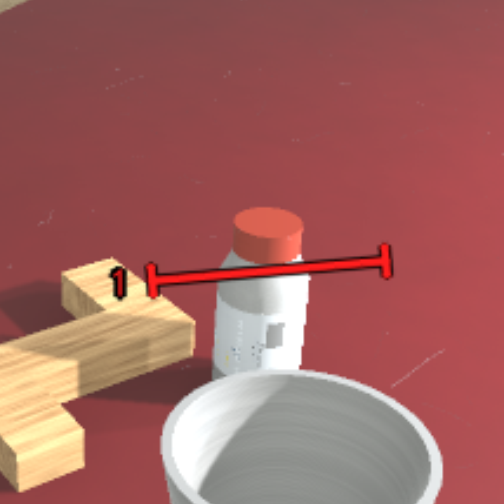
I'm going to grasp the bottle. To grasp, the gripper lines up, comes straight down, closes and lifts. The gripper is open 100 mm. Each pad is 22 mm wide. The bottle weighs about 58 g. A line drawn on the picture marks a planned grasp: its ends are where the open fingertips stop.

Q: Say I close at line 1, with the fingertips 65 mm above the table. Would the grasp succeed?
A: Yes.
